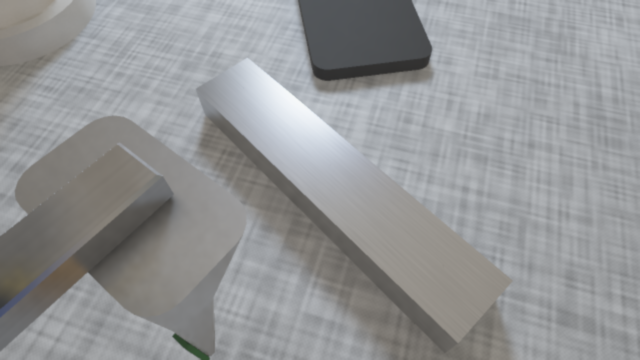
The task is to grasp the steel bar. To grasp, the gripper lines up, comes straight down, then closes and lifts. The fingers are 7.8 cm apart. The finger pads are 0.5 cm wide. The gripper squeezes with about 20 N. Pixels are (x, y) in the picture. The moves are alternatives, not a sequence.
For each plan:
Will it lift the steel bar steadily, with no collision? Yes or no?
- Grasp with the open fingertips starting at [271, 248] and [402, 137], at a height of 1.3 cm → Yes
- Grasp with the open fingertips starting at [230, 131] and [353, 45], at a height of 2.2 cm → No
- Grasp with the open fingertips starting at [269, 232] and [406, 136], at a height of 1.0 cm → Yes
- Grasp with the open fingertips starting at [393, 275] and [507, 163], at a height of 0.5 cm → No
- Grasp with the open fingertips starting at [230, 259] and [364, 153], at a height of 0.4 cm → Yes
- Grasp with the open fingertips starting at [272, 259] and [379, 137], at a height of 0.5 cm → Yes
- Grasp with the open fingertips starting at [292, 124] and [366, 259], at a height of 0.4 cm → No
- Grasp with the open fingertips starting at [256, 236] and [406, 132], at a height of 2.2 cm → No
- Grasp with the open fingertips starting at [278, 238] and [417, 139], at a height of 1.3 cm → Yes
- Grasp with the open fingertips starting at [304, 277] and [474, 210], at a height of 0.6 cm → No
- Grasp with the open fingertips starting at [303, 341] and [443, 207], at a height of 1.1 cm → No
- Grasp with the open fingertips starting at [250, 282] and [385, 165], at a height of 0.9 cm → Yes
